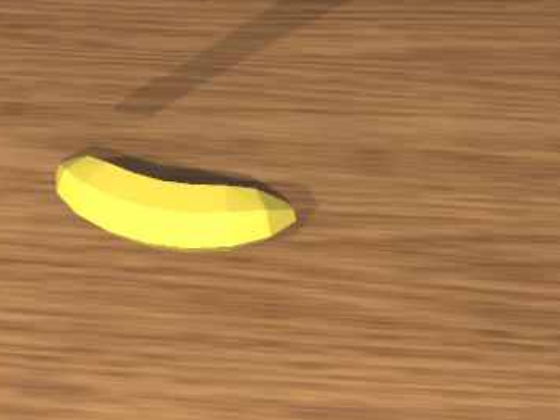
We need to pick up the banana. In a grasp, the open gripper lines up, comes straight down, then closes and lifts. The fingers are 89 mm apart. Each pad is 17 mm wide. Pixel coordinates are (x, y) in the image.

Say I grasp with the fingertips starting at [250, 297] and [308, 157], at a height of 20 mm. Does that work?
No
